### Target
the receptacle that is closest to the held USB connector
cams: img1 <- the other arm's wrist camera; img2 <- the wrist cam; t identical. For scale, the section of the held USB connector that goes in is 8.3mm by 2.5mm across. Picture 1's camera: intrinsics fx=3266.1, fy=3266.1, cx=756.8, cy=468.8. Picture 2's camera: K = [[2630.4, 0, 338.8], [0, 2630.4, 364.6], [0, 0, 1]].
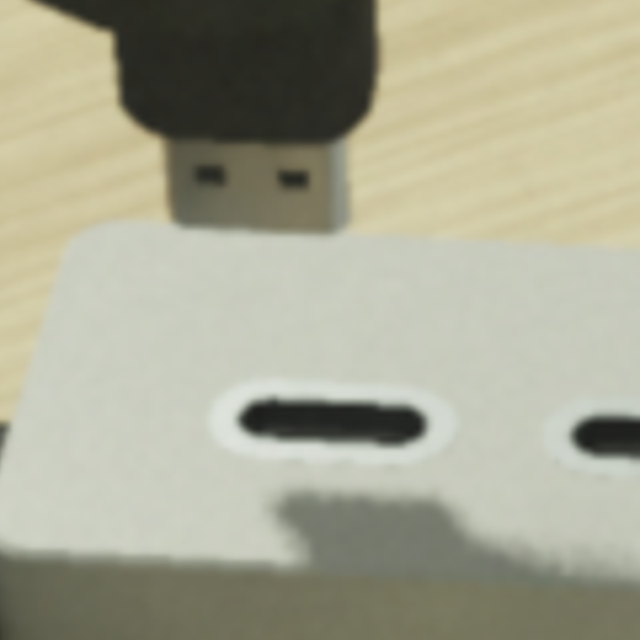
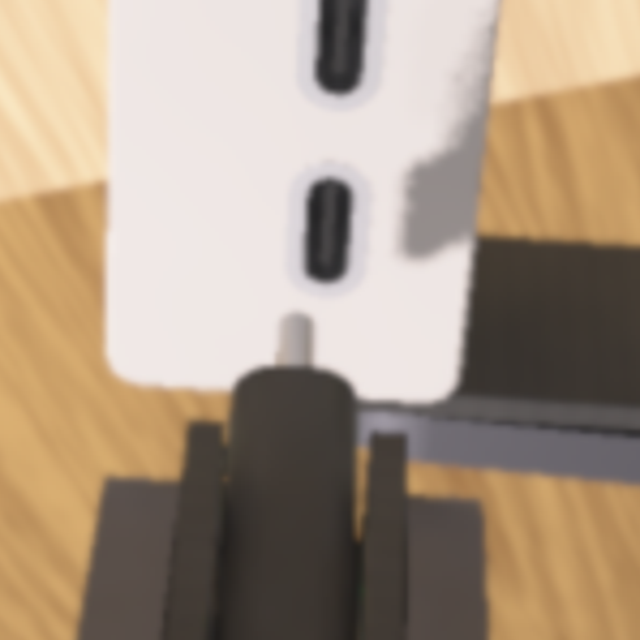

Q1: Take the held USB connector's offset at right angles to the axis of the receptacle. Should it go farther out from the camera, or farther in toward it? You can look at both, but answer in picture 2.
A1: Farther in toward the camera, 3.1 mm.
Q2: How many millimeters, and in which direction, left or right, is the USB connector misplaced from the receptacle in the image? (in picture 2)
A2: 1.7 mm, left
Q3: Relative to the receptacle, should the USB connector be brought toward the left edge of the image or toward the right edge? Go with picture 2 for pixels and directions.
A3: It should be brought toward the right edge.
